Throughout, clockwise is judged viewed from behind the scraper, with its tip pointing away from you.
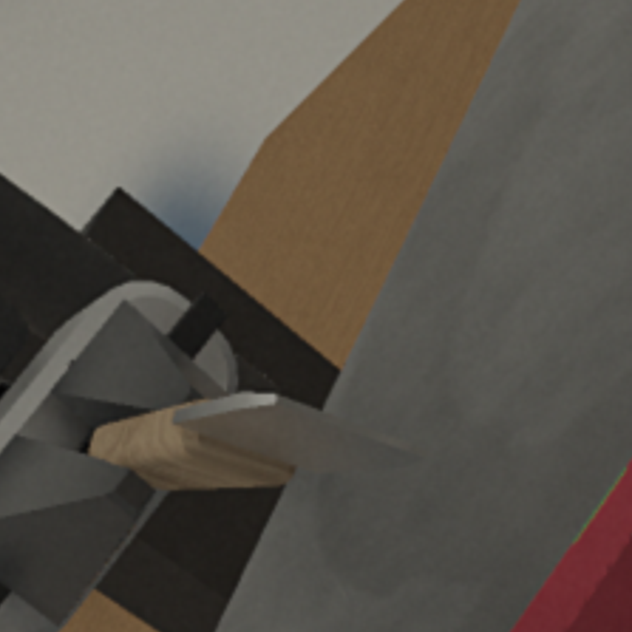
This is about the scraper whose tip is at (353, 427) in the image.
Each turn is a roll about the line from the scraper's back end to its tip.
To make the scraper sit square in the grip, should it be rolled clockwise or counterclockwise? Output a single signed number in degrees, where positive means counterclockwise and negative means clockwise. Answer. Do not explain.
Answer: 22.6
